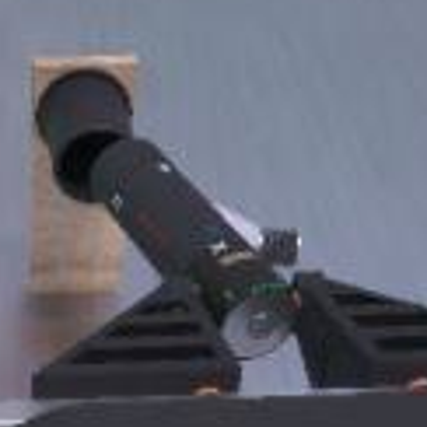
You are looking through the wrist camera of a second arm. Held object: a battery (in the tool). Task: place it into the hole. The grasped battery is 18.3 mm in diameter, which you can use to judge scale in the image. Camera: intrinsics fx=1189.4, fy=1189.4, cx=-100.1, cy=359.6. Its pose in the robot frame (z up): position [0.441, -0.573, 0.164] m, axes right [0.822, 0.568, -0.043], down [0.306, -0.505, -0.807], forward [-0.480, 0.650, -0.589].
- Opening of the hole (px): [96, 166]
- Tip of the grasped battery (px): [125, 171]
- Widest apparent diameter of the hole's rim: 78 px
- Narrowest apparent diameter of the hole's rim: 68 px
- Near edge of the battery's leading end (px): [118, 140]
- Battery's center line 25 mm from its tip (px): [171, 223]
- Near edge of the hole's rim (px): [87, 133]
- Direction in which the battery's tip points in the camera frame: [-0.27, -0.58, 0.77]
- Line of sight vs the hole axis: 28°
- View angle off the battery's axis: 38°
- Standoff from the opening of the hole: 9.8 mm
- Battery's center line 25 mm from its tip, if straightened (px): [139, 223]
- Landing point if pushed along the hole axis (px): [119, 153]

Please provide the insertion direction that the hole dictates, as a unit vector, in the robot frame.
[-0.55, 0.83, 0.00]

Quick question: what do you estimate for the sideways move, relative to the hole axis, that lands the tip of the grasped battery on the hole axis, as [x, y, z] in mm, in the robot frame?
[-4.6, -3.0, -3.4]

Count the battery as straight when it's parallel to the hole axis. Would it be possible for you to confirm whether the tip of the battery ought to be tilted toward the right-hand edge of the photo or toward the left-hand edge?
It ought to be tilted toward the right-hand edge.

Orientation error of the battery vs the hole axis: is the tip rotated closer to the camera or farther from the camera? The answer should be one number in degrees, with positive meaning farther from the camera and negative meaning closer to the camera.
-7

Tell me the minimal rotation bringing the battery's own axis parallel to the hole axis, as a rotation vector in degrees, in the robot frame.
[-2, -1, -17]
